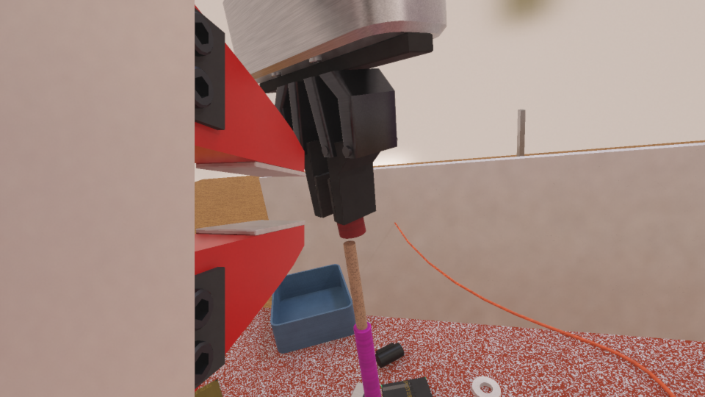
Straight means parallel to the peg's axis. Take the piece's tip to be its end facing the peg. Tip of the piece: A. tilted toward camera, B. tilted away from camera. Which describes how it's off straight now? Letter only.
A
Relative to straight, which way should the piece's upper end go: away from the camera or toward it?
Its upper end should go toward the camera.
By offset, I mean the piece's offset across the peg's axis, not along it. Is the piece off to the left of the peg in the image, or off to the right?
It's off to the right.
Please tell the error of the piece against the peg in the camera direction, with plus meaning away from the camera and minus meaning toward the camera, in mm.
+2.2 mm
